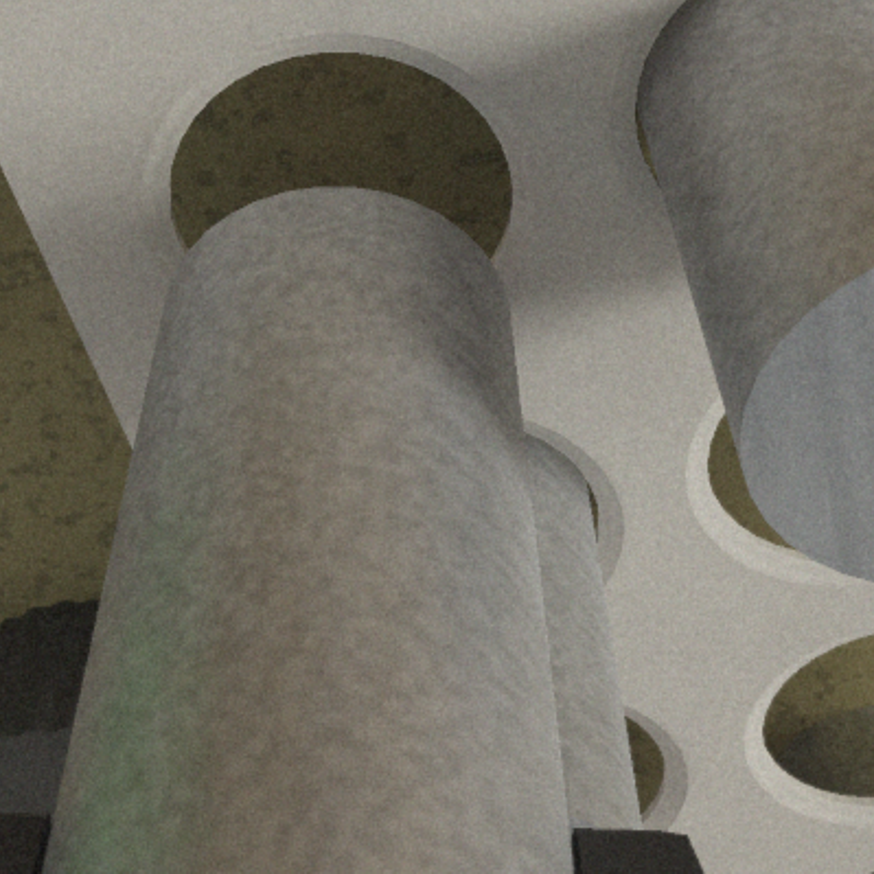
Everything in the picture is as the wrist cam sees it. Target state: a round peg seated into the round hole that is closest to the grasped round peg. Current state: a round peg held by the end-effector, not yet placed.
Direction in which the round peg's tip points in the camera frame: [-0.01, -0.49, 0.87]
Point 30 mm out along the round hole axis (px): [326, 503]
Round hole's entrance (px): [340, 210]
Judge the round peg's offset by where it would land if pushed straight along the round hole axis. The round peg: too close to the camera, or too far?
Too far
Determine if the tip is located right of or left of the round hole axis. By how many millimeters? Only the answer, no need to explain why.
0 mm
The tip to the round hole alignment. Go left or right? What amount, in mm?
0 mm
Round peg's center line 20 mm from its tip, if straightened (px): [327, 544]
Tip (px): [337, 332]
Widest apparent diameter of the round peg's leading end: 347 px
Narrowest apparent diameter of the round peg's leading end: 273 px
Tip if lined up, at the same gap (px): [337, 283]
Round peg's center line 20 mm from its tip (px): [327, 543]
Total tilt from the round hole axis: 0.2 degrees
